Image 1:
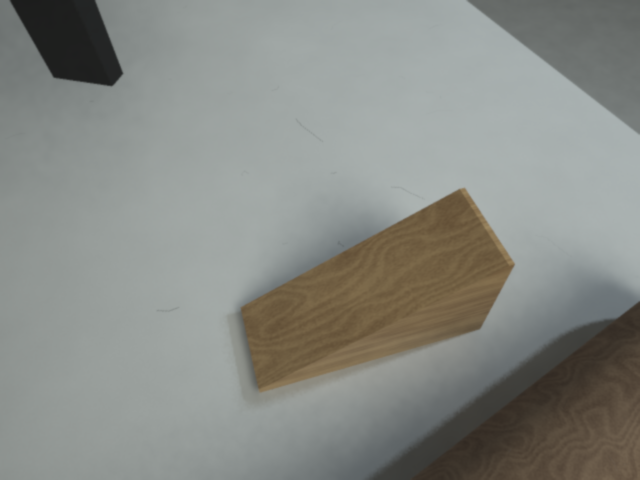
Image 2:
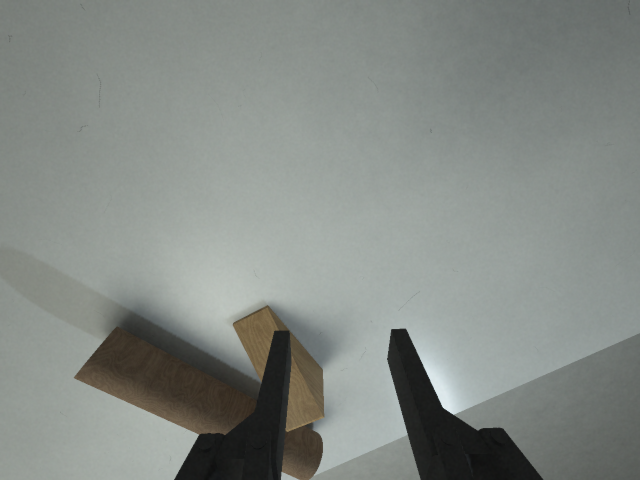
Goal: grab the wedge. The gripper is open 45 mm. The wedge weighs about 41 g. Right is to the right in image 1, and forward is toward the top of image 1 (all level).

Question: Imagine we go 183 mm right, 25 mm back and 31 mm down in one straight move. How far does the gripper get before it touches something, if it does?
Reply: All the way
